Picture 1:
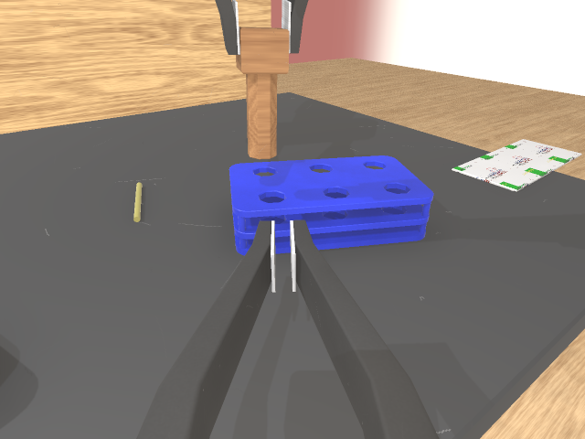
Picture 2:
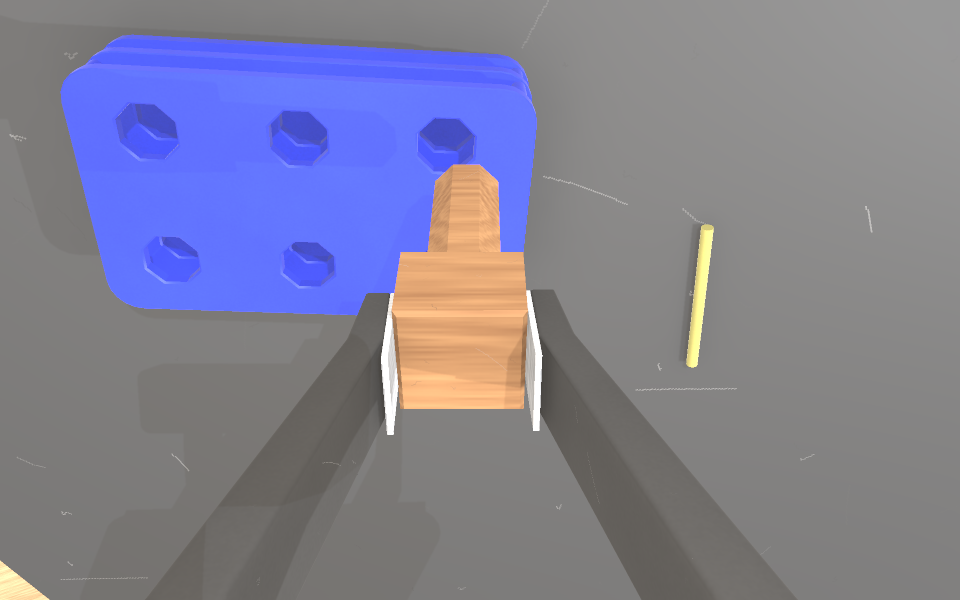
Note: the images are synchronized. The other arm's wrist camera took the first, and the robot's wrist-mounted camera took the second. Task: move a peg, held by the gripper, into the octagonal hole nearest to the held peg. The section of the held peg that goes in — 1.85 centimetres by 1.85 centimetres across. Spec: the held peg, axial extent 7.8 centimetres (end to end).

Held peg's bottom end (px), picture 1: (262, 155)
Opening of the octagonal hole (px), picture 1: (272, 196)
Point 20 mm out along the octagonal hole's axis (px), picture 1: (271, 170)
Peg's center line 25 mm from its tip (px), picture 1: (261, 118)
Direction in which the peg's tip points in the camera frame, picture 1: [-0.03, 0.88, 0.47]
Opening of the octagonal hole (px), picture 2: (445, 146)
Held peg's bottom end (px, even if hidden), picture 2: (466, 192)
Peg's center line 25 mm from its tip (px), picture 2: (465, 236)
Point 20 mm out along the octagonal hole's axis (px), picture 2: (445, 172)
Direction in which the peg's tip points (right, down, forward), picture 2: [0.00, -0.59, 0.81]
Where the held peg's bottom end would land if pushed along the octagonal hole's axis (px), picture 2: (465, 148)
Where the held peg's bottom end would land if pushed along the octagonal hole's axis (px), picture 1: (263, 196)
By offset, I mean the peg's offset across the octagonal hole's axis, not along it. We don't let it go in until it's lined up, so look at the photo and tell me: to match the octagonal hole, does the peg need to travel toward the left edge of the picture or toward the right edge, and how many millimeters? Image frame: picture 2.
Toward the left edge, 7 mm
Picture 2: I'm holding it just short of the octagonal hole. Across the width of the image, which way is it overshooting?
To the right.
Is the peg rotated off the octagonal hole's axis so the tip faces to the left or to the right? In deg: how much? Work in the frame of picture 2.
2° right
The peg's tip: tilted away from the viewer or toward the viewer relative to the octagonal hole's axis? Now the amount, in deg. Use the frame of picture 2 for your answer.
2° toward
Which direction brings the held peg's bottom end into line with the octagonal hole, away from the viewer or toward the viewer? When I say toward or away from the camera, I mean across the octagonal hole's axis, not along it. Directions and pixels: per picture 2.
Toward
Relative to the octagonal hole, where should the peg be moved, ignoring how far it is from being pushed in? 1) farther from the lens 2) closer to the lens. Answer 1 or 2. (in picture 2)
2
